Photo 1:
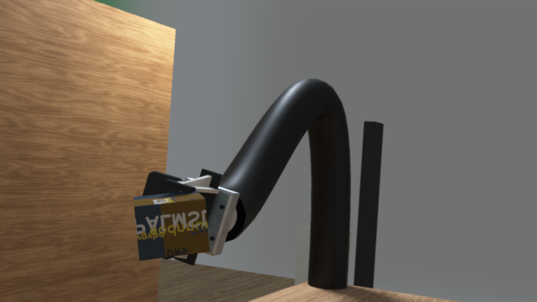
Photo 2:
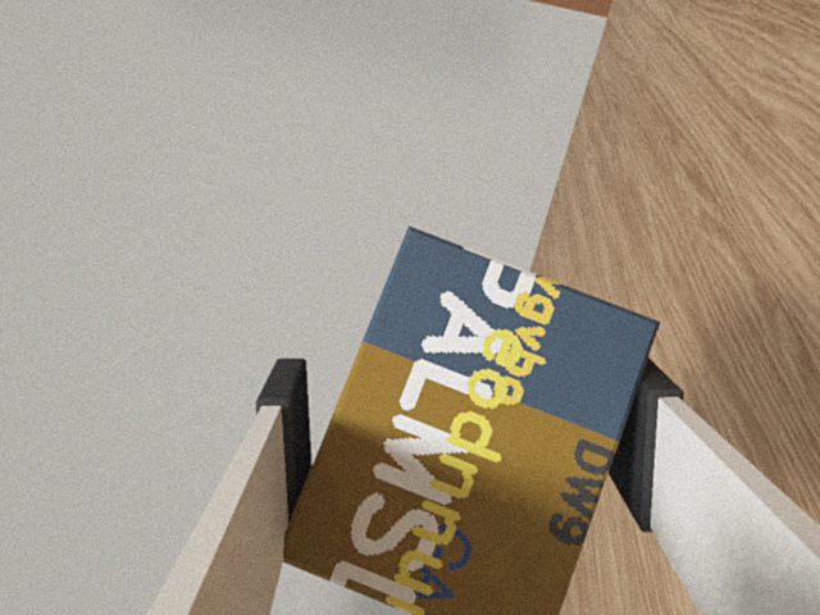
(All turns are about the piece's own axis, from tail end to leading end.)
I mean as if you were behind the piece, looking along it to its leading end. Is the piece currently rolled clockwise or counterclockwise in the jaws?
clockwise
